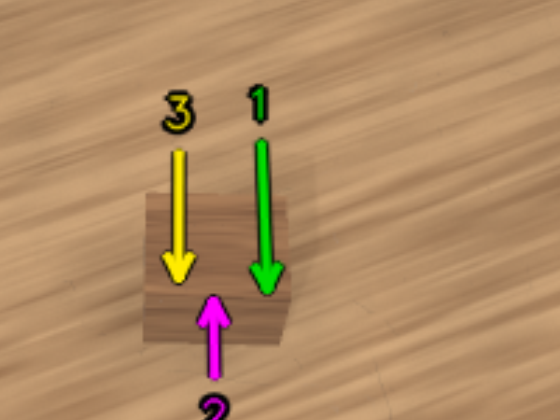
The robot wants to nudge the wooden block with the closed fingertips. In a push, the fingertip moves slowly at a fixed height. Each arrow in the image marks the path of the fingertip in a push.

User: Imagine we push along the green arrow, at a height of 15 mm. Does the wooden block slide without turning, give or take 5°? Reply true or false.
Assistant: false
